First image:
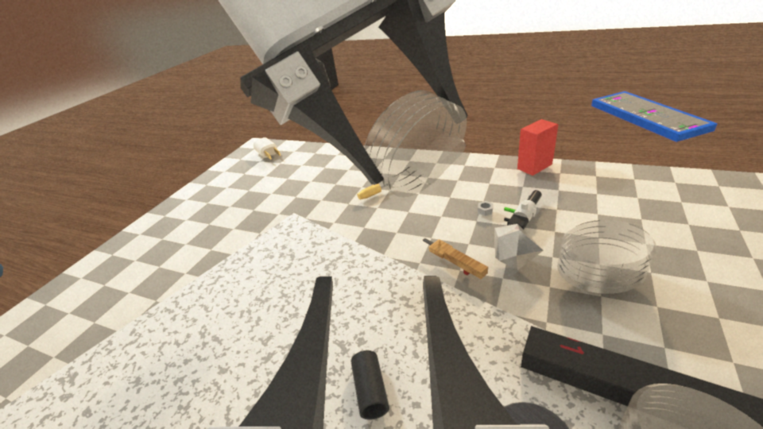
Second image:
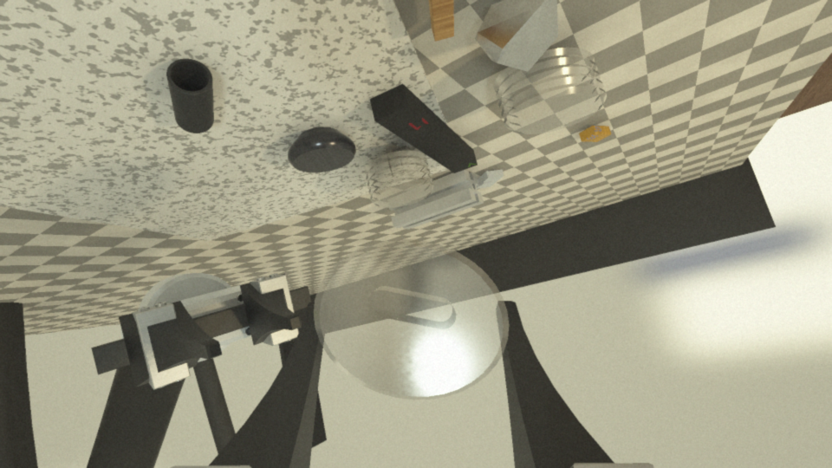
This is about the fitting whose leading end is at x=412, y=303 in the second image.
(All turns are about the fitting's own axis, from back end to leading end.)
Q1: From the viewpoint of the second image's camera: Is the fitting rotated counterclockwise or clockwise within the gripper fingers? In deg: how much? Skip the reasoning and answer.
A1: clockwise, 12°
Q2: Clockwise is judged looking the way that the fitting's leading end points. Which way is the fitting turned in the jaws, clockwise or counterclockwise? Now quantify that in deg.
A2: clockwise, 12°
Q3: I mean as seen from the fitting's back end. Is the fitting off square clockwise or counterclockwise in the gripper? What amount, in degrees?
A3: clockwise, 12°
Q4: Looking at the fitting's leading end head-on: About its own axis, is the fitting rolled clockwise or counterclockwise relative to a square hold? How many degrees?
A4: counterclockwise, 12°
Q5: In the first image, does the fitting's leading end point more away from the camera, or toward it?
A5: toward
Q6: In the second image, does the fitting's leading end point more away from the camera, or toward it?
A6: away
